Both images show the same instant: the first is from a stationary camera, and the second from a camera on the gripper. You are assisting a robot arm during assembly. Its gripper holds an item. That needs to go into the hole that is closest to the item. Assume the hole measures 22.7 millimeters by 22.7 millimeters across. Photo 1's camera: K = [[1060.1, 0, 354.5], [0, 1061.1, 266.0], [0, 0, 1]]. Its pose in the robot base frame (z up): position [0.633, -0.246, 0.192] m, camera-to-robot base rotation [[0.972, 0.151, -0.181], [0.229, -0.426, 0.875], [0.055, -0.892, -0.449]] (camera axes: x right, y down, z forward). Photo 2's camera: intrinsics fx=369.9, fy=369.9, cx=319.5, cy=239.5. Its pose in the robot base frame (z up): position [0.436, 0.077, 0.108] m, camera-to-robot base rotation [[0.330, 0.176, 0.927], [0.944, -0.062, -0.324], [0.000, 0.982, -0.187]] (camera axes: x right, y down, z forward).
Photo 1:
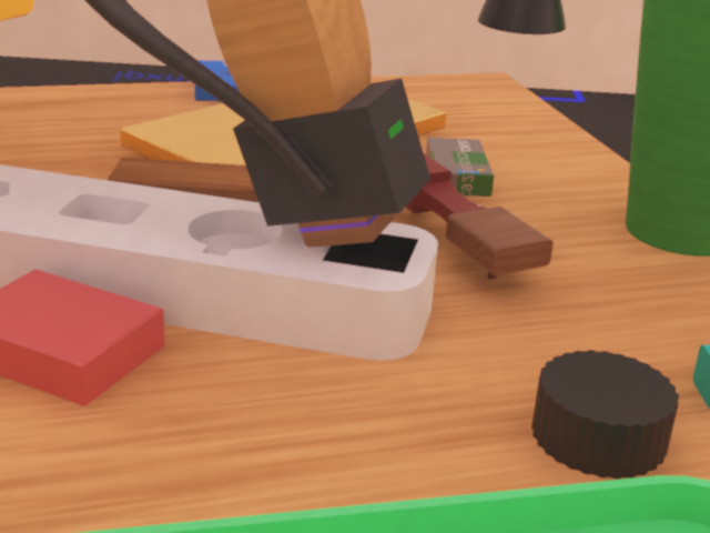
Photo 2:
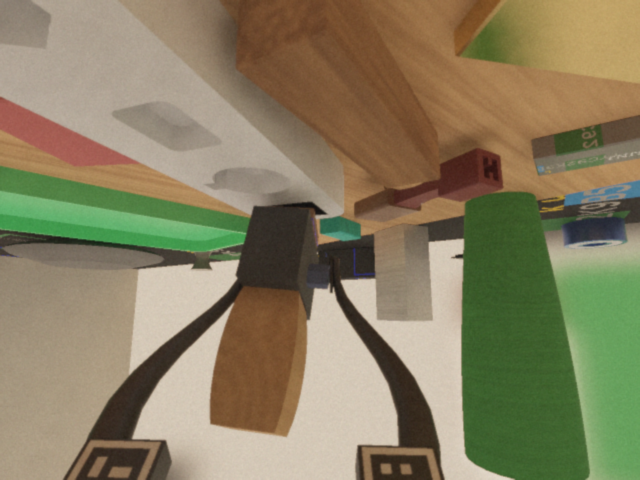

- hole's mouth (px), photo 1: (371, 249)
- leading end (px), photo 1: (356, 228)
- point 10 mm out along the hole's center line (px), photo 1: (374, 216)
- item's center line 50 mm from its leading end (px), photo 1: (300, 55)
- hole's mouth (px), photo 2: (296, 210)
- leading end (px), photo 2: (292, 220)
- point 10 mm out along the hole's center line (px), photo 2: (296, 232)
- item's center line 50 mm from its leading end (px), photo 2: (270, 334)
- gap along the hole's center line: 5.8 mm
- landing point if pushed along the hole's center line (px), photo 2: (292, 207)
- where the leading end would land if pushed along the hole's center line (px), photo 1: (355, 246)
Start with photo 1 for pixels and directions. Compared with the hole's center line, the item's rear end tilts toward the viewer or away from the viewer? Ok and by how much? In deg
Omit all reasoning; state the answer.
away, 3 degrees
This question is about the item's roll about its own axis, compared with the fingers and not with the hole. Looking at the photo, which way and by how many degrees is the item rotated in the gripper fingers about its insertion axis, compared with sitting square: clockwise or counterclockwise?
counterclockwise, 5°
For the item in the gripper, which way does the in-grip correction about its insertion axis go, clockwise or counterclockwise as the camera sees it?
clockwise
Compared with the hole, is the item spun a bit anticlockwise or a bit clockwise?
clockwise
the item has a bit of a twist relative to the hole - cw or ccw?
cw
